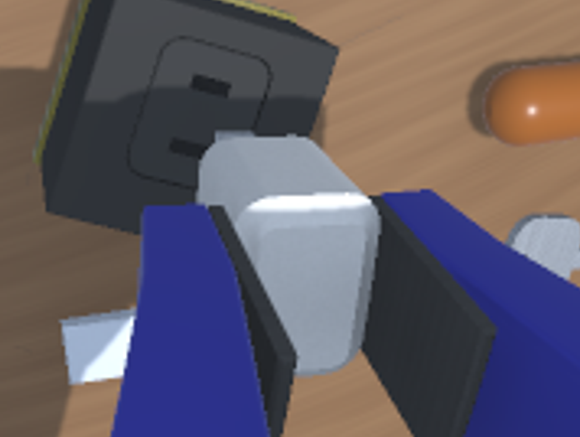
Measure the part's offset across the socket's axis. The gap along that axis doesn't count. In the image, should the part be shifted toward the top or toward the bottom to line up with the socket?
Toward the top
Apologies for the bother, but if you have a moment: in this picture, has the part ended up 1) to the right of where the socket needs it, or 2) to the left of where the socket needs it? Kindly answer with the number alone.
1
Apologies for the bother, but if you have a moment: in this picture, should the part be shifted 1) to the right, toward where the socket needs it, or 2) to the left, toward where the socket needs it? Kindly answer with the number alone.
2
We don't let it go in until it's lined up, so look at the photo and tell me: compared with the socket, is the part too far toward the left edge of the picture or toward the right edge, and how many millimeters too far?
Toward the right edge, 2 mm
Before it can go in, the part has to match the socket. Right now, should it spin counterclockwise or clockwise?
clockwise
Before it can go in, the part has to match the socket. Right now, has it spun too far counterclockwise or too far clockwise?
counterclockwise
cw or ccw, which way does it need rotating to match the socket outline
cw
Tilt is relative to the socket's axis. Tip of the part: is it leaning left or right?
Right.
